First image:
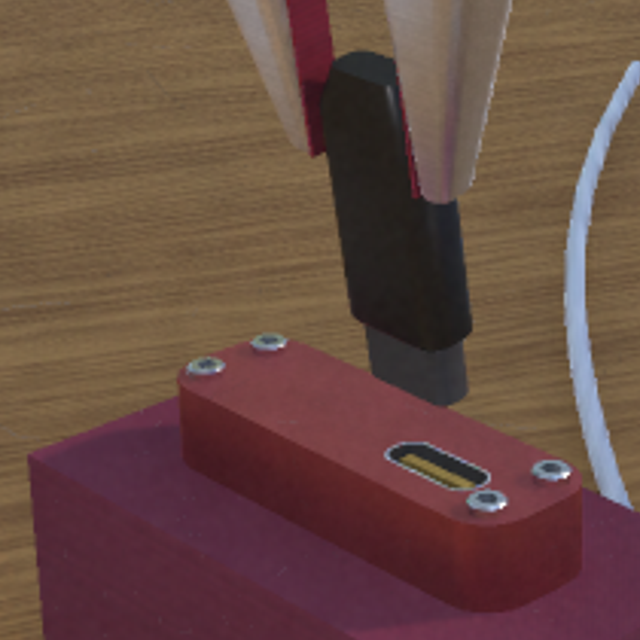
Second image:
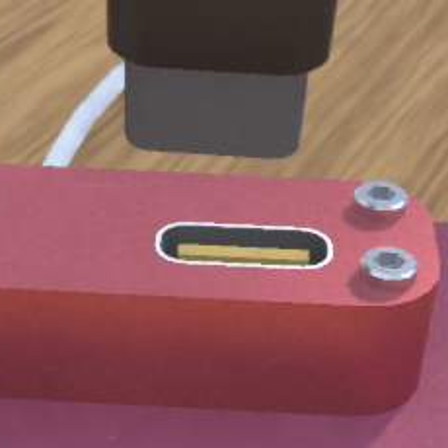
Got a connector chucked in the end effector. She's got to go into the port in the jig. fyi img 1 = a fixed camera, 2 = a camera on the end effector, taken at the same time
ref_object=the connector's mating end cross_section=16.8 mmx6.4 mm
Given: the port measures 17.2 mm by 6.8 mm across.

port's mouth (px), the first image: (437, 465)
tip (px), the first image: (419, 382)
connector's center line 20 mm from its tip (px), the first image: (403, 262)
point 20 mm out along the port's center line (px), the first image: (435, 340)
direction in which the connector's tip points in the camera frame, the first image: [0.10, 0.86, 0.49]
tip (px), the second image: (212, 135)
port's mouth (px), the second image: (243, 245)
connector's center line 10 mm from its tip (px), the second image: (218, 44)
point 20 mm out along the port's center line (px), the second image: (256, 60)
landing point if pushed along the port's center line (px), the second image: (207, 242)
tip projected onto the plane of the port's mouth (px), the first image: (420, 457)
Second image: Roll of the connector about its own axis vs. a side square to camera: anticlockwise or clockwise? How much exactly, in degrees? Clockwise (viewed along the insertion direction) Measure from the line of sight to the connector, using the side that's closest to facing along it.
0°
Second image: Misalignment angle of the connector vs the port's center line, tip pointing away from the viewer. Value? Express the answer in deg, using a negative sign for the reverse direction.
+9
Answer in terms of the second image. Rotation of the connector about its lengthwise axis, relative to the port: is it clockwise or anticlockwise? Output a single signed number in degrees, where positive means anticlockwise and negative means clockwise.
0
